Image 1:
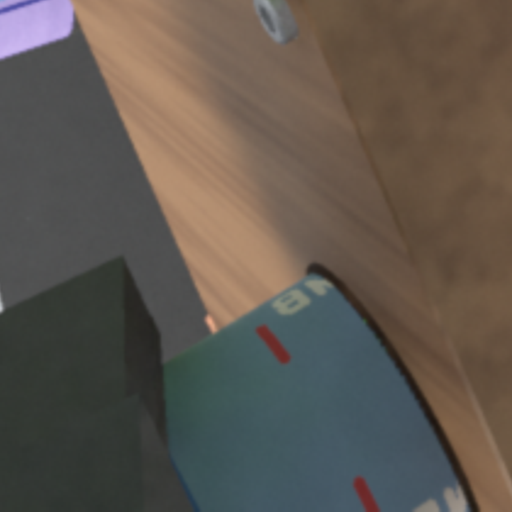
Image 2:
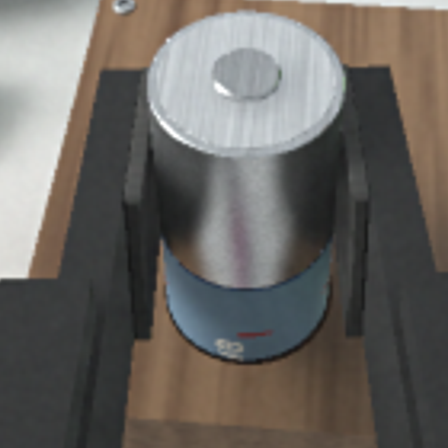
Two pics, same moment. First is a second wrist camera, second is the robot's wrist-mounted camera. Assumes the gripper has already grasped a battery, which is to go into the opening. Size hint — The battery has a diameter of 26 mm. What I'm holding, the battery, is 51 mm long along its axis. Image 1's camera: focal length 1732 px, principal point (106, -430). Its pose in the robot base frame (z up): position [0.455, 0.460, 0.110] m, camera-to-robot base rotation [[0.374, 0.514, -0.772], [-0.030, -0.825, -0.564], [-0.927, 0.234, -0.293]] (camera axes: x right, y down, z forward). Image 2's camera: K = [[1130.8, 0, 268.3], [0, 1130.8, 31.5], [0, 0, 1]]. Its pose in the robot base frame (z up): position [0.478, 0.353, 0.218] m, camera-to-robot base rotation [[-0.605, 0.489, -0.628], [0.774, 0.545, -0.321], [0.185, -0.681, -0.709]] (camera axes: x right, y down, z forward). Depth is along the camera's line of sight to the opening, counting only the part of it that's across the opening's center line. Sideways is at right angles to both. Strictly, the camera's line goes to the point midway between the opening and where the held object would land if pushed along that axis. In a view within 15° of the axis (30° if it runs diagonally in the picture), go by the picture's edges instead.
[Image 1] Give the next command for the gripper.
It's lined up and straight, so push it straight in.
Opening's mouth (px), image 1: (392, 409)
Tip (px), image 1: (391, 413)
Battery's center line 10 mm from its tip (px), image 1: (294, 476)
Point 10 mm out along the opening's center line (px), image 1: (296, 472)
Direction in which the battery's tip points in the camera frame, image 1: [0.87, -0.40, 0.27]
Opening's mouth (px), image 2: (248, 288)
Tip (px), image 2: (247, 287)
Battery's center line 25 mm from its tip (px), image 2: (246, 194)
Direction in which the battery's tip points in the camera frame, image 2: [-0.01, 0.71, 0.71]
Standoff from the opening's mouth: 0.2 mm
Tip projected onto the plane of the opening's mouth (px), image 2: (247, 288)
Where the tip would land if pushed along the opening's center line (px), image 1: (394, 412)

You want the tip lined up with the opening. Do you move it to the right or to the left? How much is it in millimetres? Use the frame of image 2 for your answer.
0.2 mm right
